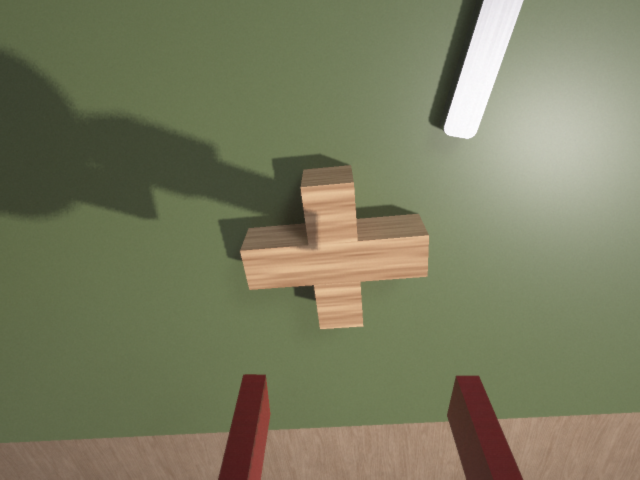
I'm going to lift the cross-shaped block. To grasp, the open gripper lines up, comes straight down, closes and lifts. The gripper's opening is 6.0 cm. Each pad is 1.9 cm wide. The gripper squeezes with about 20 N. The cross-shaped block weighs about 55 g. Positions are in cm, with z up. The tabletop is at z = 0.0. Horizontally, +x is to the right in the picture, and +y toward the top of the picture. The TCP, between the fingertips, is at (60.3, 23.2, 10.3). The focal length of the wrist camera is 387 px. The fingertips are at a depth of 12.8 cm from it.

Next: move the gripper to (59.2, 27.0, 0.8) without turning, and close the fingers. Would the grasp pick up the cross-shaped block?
Yes.

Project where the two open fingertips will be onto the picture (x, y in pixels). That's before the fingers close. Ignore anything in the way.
(266, 181) and (387, 180)
